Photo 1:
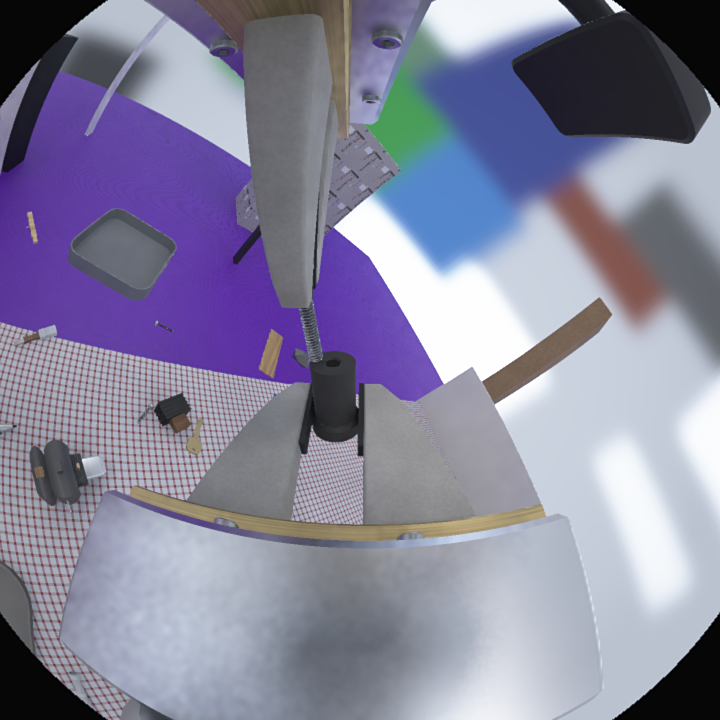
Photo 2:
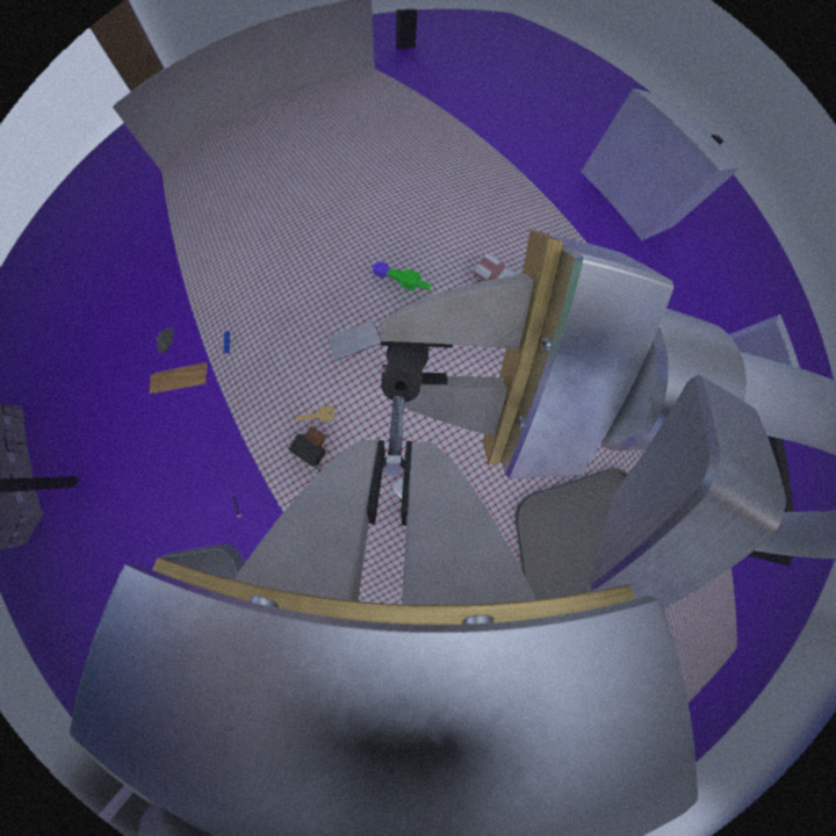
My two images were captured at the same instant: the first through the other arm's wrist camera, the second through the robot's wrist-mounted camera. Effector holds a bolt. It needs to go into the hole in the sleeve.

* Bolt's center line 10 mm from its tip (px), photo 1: [309, 326]
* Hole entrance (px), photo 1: [332, 362]
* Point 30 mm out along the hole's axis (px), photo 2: [386, 457]
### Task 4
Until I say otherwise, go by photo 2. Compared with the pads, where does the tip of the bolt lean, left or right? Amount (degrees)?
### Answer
0.9 deg left
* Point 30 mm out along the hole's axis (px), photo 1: [328, 251]
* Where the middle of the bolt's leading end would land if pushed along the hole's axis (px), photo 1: [316, 361]
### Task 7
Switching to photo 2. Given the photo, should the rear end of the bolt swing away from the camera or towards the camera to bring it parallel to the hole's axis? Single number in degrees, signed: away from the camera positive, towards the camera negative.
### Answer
-4.1
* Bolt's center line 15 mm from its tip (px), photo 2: [396, 434]
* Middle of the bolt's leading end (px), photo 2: [398, 399]
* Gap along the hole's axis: 1 mm
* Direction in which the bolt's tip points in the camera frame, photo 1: [0.08, 0.82, 0.57]
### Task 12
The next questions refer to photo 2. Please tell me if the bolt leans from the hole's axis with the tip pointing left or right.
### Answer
Left
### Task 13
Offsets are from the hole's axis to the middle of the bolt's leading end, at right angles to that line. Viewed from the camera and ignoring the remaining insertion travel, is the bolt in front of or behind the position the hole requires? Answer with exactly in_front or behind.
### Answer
behind
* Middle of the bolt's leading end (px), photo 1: [316, 358]
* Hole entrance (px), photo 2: [400, 387]
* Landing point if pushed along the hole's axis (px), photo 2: [399, 398]
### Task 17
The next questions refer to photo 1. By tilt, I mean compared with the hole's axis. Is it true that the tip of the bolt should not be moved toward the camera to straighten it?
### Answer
No
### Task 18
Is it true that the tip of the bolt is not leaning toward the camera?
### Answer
Yes
